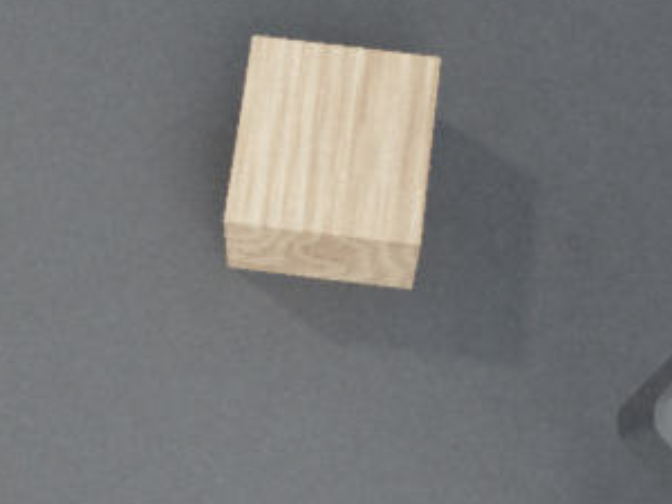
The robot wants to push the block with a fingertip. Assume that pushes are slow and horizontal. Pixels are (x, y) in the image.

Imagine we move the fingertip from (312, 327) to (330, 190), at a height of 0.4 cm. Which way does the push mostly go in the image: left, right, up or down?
up

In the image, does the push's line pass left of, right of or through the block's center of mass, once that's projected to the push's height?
Through it

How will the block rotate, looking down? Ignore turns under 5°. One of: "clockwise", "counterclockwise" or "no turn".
no turn
